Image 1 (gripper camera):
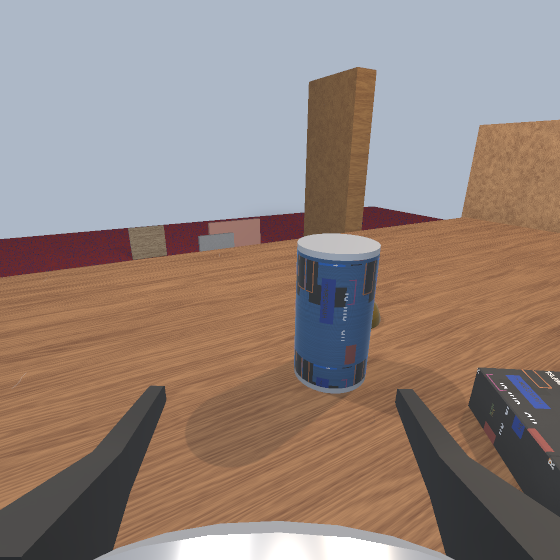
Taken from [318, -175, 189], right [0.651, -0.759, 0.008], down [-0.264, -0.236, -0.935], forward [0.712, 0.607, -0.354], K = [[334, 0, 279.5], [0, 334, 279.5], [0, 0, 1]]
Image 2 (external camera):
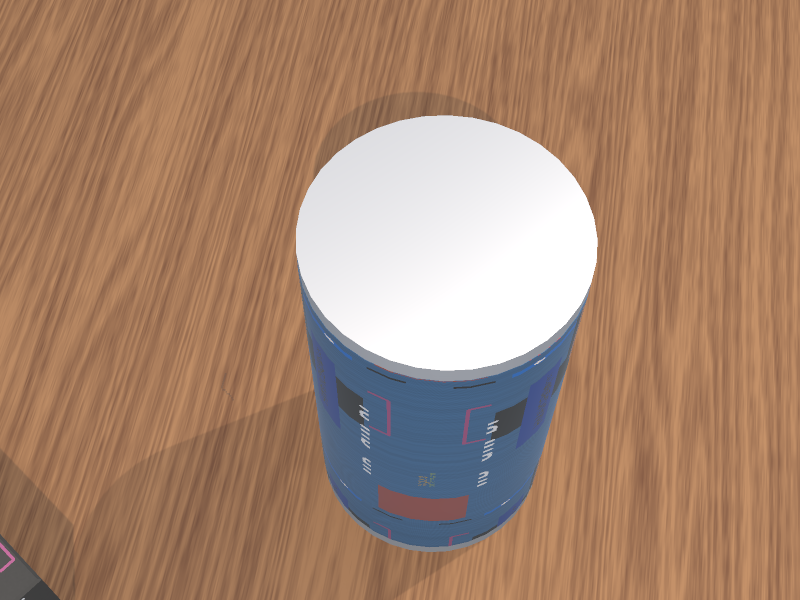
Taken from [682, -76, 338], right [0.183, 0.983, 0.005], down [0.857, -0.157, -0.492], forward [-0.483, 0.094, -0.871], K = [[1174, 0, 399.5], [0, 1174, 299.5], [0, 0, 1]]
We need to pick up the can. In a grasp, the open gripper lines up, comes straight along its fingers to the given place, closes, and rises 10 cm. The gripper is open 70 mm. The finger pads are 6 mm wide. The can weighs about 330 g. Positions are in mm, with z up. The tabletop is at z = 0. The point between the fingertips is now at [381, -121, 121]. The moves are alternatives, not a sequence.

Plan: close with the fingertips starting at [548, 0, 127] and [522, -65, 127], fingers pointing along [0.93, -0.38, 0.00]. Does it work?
No

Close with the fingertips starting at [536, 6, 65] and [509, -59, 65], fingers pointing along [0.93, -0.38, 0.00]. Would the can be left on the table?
Yes

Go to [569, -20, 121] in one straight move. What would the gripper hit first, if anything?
The can

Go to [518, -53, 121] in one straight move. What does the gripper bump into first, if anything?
Nothing

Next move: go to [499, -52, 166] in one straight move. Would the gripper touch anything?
No.
